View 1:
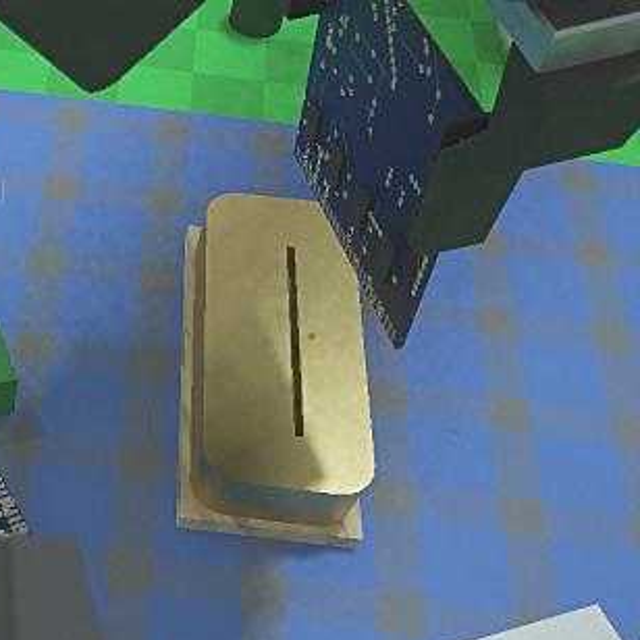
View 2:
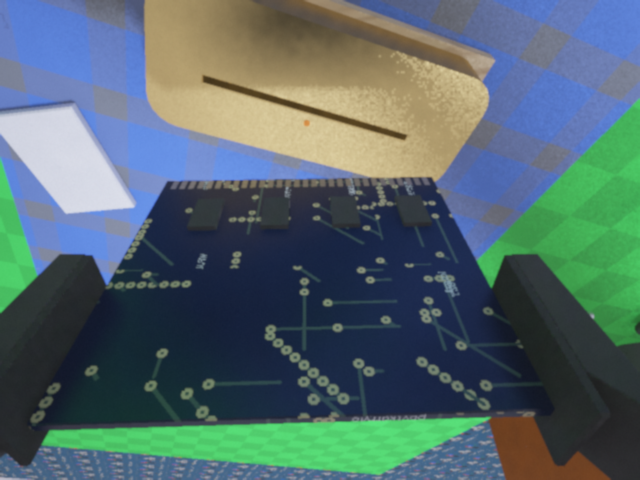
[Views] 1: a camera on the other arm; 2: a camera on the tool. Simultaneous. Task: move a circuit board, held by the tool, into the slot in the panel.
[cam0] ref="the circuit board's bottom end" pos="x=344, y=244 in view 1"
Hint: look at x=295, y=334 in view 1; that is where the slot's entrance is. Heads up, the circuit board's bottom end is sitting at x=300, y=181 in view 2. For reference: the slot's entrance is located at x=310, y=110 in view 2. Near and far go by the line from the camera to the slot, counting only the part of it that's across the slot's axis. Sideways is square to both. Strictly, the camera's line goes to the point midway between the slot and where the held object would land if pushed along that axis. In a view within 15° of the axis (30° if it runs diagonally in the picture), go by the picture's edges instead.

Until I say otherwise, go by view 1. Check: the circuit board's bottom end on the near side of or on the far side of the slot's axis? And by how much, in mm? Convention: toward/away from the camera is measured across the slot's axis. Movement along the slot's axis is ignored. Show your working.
View 1: leading end at x=344, y=244, slot at x=295, y=334
View 2: leading end at x=300, y=181, slot at x=310, y=110
Let g be the gap along the axis, d the offset away from view 1's camera, and s the offset to the right in view 1
s ≈ 1.4 mm
In view 1 it looks 22.1 mm out along the axis: 0.69 g + 0.72 d = 22.1
In view 2 it looks -1.8 mm across the axis (right is positive): 0.82 d - 0.57 s = -1.8
Solving: g = 33.3 mm, d = -1.2 mm
So: near side, 1.2 mm

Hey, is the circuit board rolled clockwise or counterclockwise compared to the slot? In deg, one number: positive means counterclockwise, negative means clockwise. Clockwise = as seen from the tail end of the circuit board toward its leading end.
17

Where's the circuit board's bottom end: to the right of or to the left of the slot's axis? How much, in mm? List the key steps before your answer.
Leading end at x=344, y=244, slot at x=295, y=334
Gap along the axis ≈ 33.3 mm
Pushed straight in, it lands at x=299, y=340
Its miss has a component of 5.6 px right
Scale that way ≈ 4.03 px/mm
Offset = 5.6 / 4.03 = 1.4 mm
So: right, 1.4 mm

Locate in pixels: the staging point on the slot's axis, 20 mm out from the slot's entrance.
x=320, y=280

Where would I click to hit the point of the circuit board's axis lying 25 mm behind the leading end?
x=367, y=155

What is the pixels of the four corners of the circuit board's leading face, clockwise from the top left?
x=295, y=157, x=301, y=156, x=400, y=344, x=393, y=346

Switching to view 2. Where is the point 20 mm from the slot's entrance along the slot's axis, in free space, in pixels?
x=309, y=148

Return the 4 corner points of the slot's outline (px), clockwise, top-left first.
x=205, y=76, x=406, y=135, x=403, y=140, x=204, y=83

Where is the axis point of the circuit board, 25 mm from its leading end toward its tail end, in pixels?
x=299, y=248

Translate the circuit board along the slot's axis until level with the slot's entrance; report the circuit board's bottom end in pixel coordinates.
x=304, y=111

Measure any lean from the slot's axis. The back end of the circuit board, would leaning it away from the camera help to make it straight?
Yes

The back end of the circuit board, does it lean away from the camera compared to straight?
No

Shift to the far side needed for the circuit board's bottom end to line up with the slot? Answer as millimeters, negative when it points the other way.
-0.5
